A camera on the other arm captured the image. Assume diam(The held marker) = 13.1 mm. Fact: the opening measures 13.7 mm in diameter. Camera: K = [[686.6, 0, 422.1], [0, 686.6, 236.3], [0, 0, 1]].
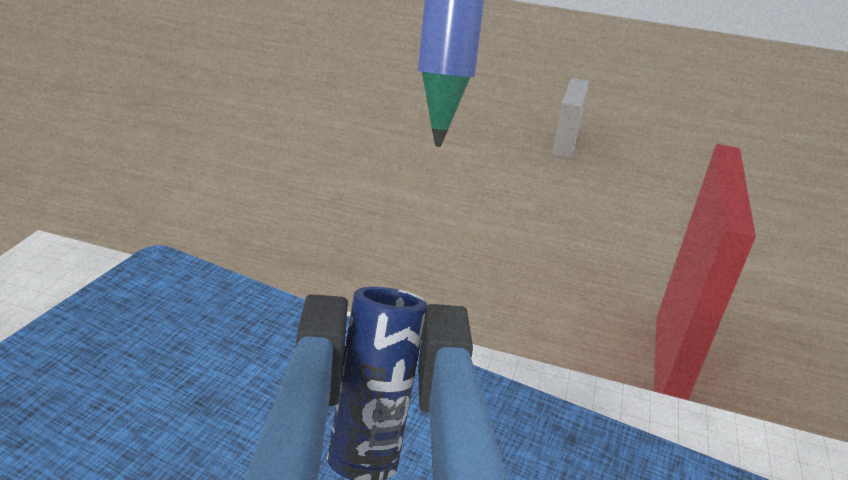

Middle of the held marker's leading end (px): x=437, y=146
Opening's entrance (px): x=391, y=297
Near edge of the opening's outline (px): x=389, y=305
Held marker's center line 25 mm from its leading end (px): x=450, y=34
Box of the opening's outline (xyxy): [363, 288, 418, 306]
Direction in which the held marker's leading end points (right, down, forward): [-0.11, 0.96, 0.26]
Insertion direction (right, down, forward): [-0.17, 0.97, 0.18]
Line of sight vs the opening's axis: 74 degrees
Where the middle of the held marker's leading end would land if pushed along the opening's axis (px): x=410, y=301
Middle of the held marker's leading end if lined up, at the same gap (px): x=417, y=142
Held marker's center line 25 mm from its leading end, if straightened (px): x=457, y=36
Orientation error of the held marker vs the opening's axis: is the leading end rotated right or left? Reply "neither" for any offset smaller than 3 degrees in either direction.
Right
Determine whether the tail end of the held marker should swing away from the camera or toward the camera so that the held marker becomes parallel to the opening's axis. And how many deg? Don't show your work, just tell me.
Away, 5 degrees
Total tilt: 6 degrees
